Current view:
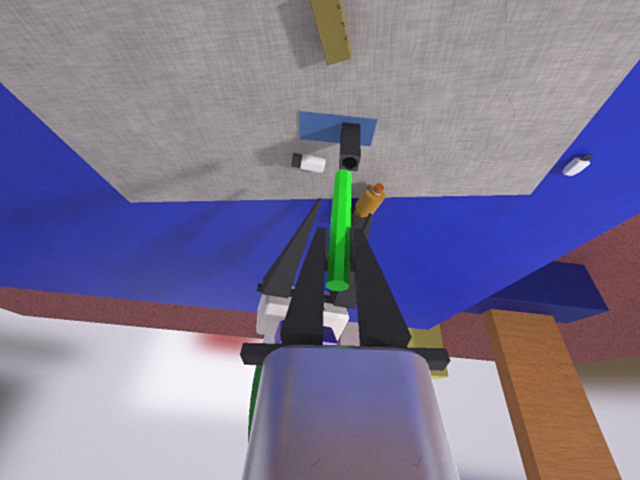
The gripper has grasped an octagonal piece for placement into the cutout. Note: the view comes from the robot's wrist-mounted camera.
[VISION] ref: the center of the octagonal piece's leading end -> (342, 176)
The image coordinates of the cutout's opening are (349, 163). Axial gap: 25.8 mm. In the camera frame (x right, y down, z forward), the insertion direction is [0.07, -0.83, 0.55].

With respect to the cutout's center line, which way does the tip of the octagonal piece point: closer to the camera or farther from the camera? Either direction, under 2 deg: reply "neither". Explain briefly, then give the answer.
If it were straight, the octagonal piece would be seen about 43° from end-on
It's seen about 40° from end-on
Its rear end leans 43 - 40 = 3° closer to the camera, so its tip points farther from the camera
=> Farther

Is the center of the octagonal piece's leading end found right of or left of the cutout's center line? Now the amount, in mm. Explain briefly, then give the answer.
Tip at (342, 176), cutout at (349, 163)
Gap along the axis ≈ 25.8 mm
Pushed straight in, it lands at (343, 155)
Its miss has a component of 6.1 px left
Scale that way ≈ 1.15 px/mm
Offset = 6.1 / 1.15 = 5.3 mm
=> 5.3 mm left

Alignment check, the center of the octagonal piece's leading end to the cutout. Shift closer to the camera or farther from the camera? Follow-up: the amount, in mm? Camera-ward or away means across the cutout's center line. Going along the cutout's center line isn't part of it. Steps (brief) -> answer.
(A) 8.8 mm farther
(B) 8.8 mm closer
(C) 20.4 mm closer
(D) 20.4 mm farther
Tip at (342, 176), cutout at (349, 163)
Gap along the axis ≈ 25.8 mm
Pushed straight in, it lands at (343, 155)
Its miss has a component of 8.1 px closer to the camera
Scale that way ≈ 0.92 px/mm
Offset = 8.1 / 0.92 = 8.8 mm
=> A
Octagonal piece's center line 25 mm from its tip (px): (341, 198)
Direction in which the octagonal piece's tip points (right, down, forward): [0.08, -0.80, 0.60]
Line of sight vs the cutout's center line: 40 deg
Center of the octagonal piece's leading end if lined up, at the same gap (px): (349, 184)
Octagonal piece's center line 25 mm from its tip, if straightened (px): (341, 199)
